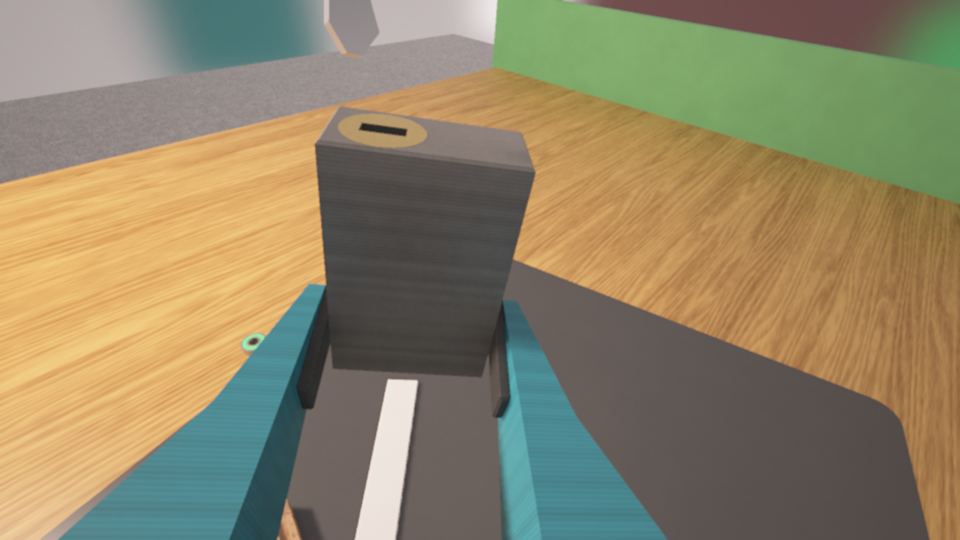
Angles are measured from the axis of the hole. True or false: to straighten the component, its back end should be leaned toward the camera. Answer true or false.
true
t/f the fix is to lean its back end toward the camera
true
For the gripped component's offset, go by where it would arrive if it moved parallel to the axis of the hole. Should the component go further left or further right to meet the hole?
right
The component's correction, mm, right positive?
4.1 mm
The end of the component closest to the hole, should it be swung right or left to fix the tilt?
It should be swung right.
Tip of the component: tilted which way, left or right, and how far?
2° to the left
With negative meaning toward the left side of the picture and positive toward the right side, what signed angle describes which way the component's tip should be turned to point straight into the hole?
+2°
